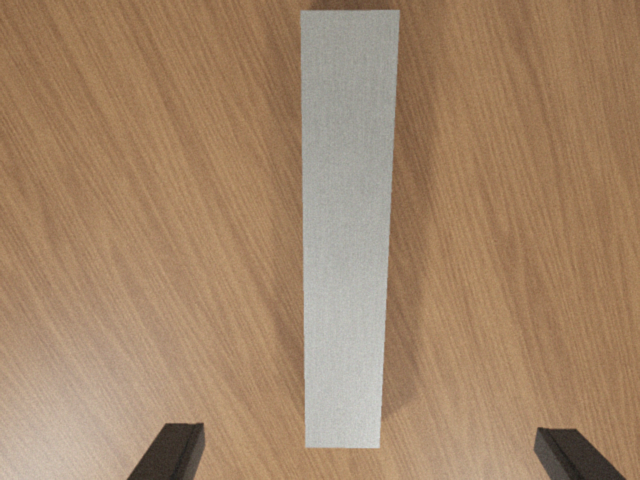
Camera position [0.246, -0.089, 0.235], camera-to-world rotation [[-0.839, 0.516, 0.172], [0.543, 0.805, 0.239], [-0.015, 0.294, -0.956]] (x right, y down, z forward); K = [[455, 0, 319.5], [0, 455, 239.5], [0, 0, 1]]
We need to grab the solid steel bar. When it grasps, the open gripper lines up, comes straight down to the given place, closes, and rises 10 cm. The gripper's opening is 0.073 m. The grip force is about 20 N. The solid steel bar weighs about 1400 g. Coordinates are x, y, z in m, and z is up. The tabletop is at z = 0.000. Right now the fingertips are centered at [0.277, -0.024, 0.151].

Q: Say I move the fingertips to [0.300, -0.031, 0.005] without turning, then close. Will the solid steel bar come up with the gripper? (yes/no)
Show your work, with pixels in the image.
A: Open fingertips: [233, 251] and [370, 252]
Their height above the table: 0.005 m
Way in: a finger hits the solid steel bar at [373, 255].
Answer: no

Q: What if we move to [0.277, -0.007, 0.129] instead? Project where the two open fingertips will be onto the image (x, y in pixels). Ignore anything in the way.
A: [261, 421] and [526, 425]
